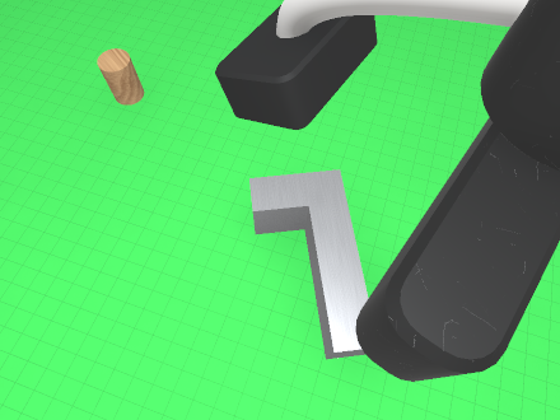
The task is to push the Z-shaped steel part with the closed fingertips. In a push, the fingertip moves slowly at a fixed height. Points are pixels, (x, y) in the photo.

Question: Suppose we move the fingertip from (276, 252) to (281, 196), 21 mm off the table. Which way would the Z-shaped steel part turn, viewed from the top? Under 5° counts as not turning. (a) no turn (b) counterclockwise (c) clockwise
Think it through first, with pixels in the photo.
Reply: In the photo, it goes mostly up.
The center of mass is at (333, 261).
The push's line passes left of the center of mass.
Pushing up, left of the center of mass, turns it clockwise.
Answer: c
